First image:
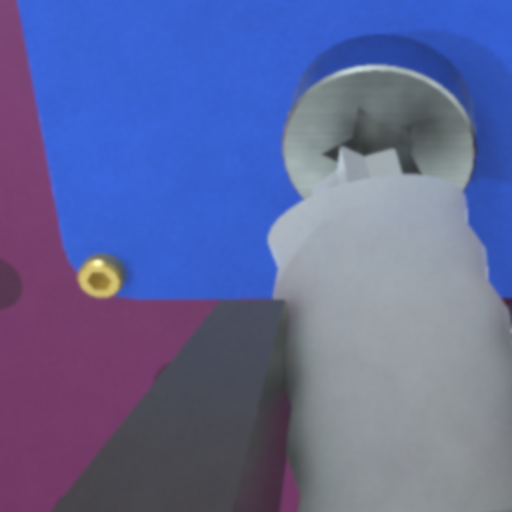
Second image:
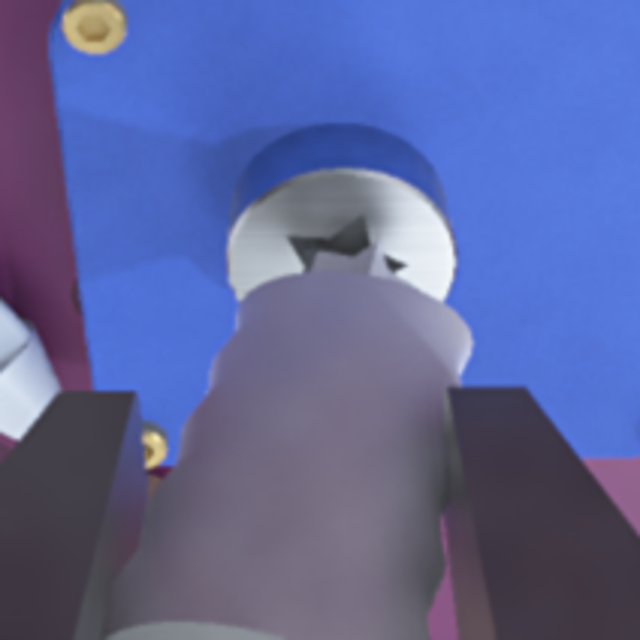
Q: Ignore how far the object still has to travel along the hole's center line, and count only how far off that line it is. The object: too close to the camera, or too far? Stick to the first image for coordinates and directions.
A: Too far
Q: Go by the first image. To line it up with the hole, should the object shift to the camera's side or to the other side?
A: the camera's side
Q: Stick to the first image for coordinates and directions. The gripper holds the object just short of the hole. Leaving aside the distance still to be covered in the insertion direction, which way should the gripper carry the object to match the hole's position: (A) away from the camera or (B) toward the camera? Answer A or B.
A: B
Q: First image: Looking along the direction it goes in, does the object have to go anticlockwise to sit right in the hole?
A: No
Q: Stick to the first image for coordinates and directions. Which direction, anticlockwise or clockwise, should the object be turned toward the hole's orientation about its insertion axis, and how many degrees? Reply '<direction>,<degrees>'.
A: clockwise,3
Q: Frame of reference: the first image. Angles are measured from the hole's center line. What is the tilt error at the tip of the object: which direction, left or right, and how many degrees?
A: Left, 14°
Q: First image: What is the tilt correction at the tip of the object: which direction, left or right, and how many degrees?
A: Right, 14°
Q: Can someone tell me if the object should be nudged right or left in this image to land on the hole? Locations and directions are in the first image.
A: It should be nudged right.
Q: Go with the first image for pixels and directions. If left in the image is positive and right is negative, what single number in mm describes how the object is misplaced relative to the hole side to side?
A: +2.0 mm
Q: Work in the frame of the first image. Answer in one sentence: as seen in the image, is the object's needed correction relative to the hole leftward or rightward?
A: Its needed correction is rightward.
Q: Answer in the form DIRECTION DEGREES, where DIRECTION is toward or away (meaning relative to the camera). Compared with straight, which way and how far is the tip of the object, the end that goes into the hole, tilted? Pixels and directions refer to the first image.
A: toward 4
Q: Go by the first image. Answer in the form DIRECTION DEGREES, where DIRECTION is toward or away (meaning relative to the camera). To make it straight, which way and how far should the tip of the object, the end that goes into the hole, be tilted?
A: away 4
